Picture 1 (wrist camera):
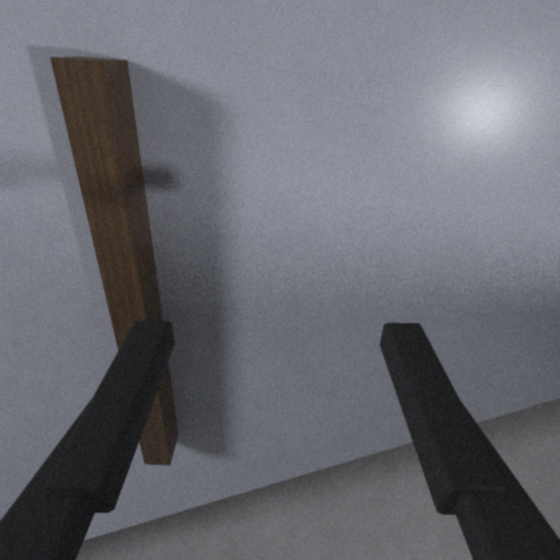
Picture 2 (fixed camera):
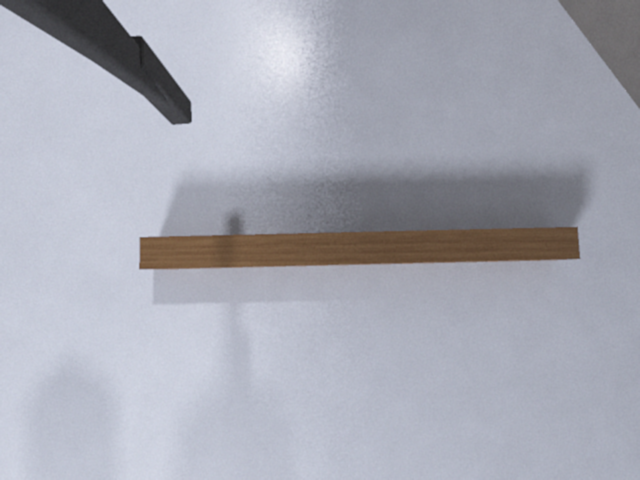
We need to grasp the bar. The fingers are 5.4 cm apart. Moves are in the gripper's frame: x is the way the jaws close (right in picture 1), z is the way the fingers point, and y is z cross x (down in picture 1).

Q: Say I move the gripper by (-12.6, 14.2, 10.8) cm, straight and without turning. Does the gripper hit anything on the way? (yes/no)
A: yes
